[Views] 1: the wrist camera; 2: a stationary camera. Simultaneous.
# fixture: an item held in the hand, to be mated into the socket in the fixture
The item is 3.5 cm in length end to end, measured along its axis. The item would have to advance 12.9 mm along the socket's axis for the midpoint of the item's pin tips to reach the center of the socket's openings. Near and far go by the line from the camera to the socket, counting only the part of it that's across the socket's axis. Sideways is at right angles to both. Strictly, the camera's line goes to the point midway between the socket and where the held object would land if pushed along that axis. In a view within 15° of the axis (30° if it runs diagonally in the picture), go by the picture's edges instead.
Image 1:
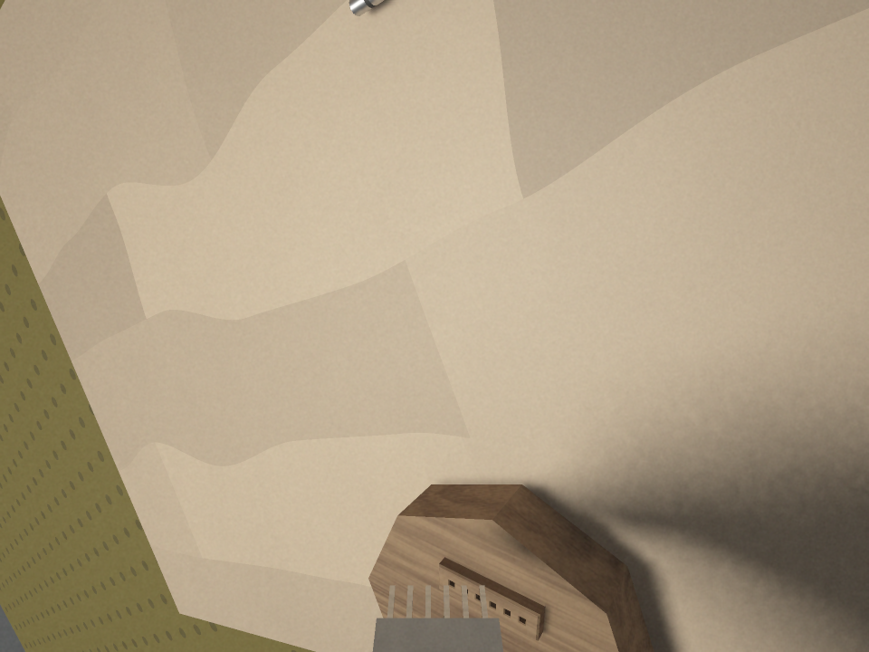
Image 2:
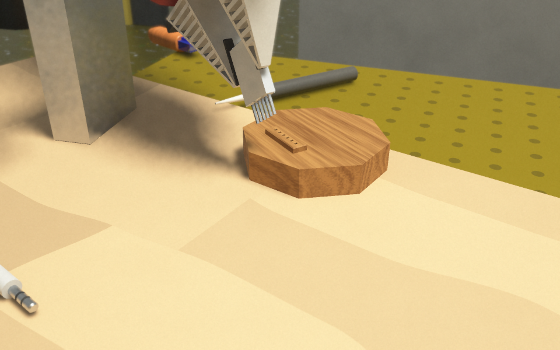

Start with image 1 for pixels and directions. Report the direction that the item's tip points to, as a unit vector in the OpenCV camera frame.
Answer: [0.00, -0.35, 0.94]

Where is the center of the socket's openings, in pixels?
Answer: (485, 601)

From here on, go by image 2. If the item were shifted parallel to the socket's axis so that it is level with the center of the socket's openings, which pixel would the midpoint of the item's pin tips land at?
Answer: (266, 145)

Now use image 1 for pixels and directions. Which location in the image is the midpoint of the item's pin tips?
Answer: (437, 587)

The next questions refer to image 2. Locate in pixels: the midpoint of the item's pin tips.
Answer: (266, 119)

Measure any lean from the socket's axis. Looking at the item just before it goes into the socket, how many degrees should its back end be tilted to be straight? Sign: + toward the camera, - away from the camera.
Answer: +30°

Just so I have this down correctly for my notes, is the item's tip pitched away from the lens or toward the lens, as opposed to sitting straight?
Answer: Toward

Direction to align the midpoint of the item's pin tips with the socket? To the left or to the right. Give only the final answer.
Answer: Right

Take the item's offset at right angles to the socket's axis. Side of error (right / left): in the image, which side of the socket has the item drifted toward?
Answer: Left

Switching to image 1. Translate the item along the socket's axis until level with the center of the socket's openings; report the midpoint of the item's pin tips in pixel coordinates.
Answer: (470, 547)

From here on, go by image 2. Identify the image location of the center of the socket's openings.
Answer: (285, 136)

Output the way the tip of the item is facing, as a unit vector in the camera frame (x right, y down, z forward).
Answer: [0.29, 0.96, 0.00]

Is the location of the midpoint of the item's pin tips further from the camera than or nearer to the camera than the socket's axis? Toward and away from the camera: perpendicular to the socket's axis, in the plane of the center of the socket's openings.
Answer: Nearer

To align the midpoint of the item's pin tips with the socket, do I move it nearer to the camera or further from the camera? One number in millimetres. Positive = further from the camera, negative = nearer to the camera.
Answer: 10.2

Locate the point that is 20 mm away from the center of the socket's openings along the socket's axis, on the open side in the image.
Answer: (285, 95)

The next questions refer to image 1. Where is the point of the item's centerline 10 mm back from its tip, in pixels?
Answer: (437, 631)

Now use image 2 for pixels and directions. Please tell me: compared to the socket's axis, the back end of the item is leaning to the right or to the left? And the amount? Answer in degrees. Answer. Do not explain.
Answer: Left, 17°

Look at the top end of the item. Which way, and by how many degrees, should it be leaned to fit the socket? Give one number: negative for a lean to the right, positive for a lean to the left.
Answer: -17°
